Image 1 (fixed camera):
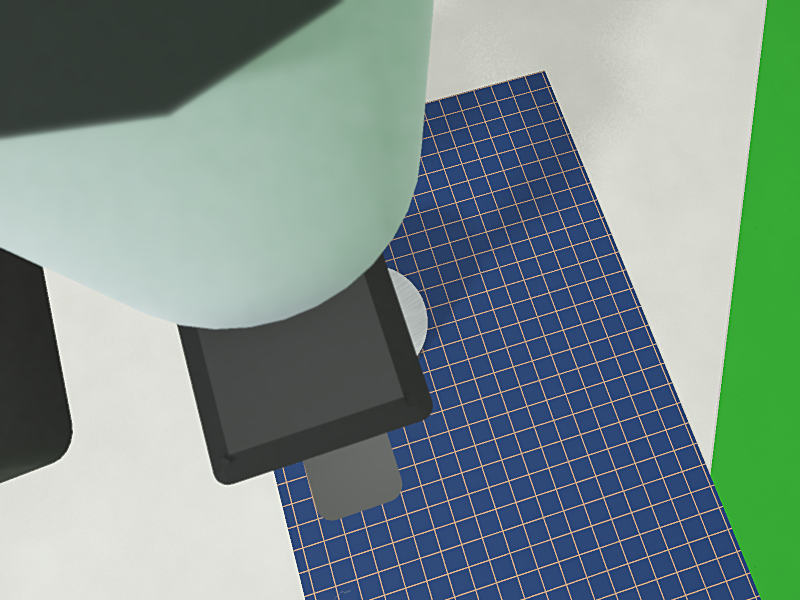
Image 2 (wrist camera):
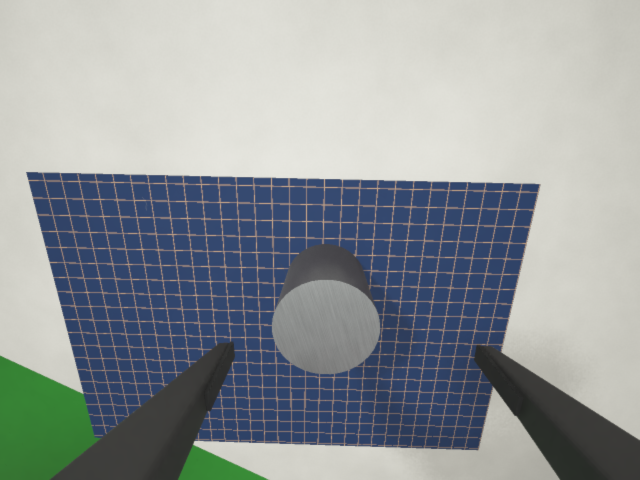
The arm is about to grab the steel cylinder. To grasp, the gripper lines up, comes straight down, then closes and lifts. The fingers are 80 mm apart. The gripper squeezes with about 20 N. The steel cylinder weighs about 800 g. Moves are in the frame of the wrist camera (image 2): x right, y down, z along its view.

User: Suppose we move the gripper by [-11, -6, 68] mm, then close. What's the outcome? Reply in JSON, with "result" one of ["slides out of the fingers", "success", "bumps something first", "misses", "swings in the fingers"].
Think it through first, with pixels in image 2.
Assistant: Open fingertips: [250, 292] and [390, 294]
Their height above the table: 20 mm
Way in: clear.
The fingers overlap it by 33 mm from their tips.
Width at the pads: 49 mm
Once gripped, the pads press on it head-on.
Weight: about 800 g
Center of mass: [325, 301], 1 mm horizontally from the middle of where it's gripped
The pads can hold that.
Answer: {"result": "success"}

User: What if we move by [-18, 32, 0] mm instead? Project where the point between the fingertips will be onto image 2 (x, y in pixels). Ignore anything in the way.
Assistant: [300, 445]

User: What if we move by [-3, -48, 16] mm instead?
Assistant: [342, 211]

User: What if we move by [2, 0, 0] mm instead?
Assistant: [360, 350]
